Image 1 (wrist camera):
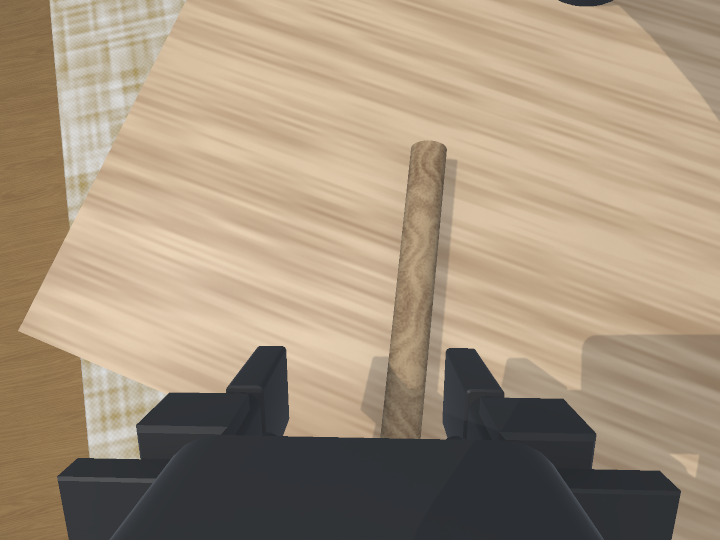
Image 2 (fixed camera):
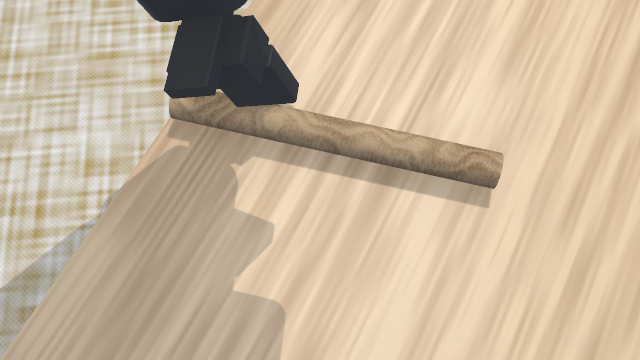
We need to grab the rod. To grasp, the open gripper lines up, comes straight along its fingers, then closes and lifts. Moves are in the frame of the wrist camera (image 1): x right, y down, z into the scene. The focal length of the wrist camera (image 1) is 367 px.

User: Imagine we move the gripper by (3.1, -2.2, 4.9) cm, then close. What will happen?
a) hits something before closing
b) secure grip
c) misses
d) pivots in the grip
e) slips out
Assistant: b

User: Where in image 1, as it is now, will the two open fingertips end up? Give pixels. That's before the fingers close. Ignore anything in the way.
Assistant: (377, 301) and (487, 302)
